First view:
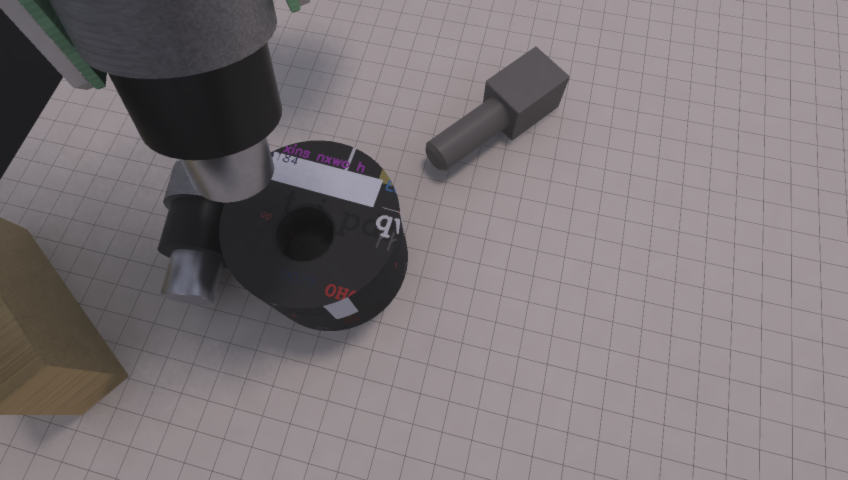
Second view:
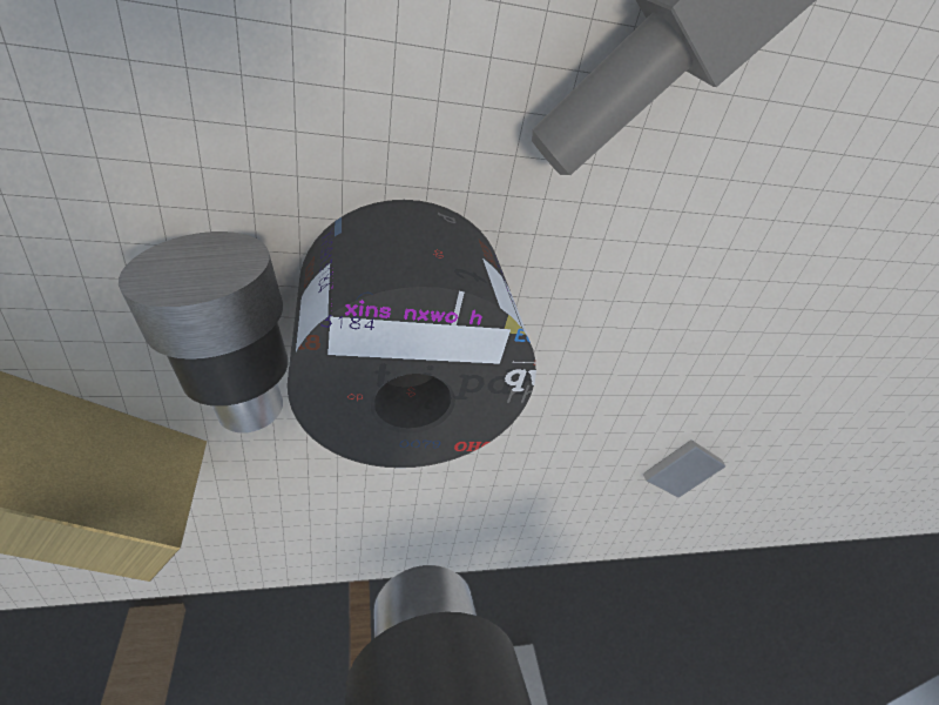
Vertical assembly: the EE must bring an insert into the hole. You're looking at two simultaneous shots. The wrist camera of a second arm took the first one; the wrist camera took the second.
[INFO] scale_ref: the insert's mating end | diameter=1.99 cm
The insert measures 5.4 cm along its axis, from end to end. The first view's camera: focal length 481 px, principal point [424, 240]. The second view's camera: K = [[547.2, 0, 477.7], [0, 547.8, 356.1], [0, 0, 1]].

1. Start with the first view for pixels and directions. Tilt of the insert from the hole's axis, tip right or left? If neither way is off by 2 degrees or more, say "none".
Left
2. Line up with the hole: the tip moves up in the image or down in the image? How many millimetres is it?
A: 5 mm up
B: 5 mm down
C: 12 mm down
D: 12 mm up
A
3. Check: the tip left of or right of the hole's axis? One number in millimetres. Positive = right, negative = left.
-3
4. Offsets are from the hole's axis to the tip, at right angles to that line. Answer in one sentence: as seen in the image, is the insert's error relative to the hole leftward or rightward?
Its error is leftward.
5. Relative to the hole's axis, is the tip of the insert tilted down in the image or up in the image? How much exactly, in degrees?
20 degrees down
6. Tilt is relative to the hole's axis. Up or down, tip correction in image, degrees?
Up 20°
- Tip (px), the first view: [234, 175]
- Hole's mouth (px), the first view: [303, 232]
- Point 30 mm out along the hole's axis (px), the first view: [277, 196]
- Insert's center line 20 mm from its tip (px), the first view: [209, 107]
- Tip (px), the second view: [422, 602]
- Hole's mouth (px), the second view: [413, 404]
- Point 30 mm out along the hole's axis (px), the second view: [425, 497]
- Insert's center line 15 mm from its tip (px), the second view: [431, 665]
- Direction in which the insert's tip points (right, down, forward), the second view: [-0.20, -0.35, 0.92]
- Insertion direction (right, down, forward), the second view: [-0.18, -0.65, 0.74]
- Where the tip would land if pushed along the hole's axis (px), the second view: [403, 418]
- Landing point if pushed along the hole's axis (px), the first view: [293, 244]
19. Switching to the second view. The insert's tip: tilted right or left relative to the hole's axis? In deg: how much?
2 degrees left
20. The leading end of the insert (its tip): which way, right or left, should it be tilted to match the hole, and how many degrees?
Right, 2°
